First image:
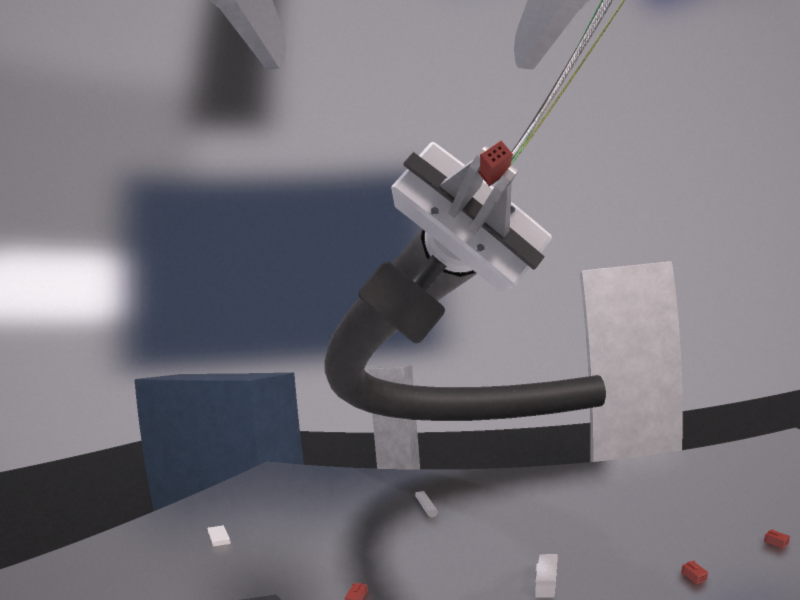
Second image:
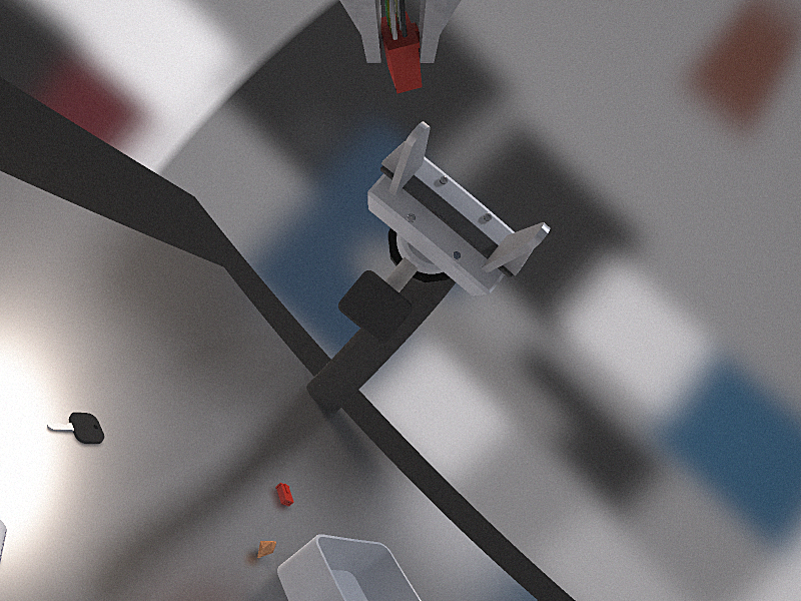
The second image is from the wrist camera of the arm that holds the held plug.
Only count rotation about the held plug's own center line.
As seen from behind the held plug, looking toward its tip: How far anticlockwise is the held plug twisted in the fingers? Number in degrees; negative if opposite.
15
